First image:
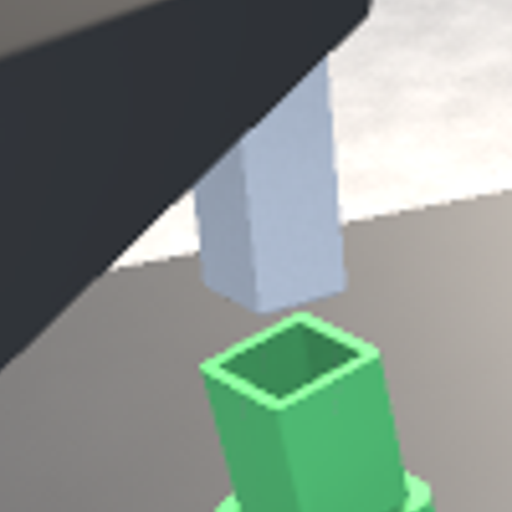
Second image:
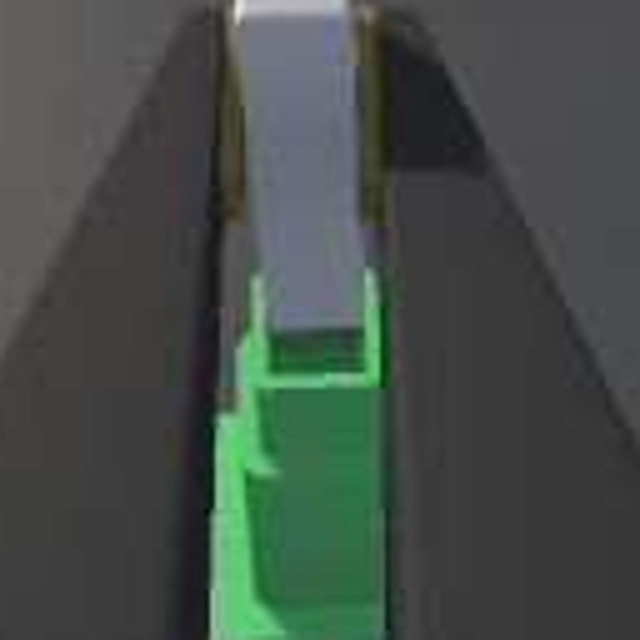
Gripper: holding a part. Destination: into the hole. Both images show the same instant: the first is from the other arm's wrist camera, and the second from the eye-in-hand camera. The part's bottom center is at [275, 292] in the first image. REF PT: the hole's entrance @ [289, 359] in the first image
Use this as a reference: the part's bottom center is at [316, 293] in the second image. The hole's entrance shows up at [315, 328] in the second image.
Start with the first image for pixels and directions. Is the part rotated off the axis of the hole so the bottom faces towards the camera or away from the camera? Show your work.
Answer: Bottom at [275, 292]
10 mm back along its center line: [263, 173]
If it were straight, that would be at [248, 181]
The difference has a component of 6.4 px away from the camera
At about 5.4 px/mm, that's 6.4 / 5.4 = 1.2 mm
Its top leans asin(1.2 / 10) = 7° that way, so its bottom points towards the camera
Answer: Towards
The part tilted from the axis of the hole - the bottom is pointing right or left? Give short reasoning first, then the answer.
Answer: Bottom at [275, 292]
10 mm back along its center line: [263, 173]
If it were straight, that would be at [248, 181]
The difference has a component of 16.1 px right
At about 12.21 px/mm, that's 16.1 / 12.21 = 1.3 mm
Its top leans asin(1.3 / 10) = 7° that way, so its bottom points left
Answer: Left
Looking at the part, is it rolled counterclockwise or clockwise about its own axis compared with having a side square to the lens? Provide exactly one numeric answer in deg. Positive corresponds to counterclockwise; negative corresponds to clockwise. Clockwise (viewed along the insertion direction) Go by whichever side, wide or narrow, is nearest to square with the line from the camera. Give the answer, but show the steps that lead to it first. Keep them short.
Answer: Across its bottom, its midline runs from [236, 303] to [313, 282]
Square to the camera, that would run from [229, 295] to [320, 290]
So it's rolled about 31° counterclockwise
Answer: 31
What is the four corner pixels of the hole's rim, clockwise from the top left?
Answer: [215, 365], [299, 321], [364, 354], [279, 400]
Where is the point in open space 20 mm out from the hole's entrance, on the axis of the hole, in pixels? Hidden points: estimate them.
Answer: [236, 138]
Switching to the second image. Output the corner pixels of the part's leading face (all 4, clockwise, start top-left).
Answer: [275, 260], [358, 258], [359, 326], [273, 328]
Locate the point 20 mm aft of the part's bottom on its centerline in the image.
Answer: [305, 136]
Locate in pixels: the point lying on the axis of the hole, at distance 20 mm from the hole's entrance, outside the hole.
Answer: [314, 213]
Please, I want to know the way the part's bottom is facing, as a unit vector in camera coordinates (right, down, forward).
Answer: [0.04, 0.76, 0.64]
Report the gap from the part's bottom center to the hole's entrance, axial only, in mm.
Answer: 6.4
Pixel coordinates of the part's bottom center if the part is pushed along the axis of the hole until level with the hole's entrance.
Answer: [317, 327]
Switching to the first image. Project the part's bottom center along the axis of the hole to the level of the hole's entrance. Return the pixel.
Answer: [291, 359]
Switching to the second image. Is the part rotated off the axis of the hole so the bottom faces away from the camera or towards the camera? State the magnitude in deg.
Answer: 10° towards
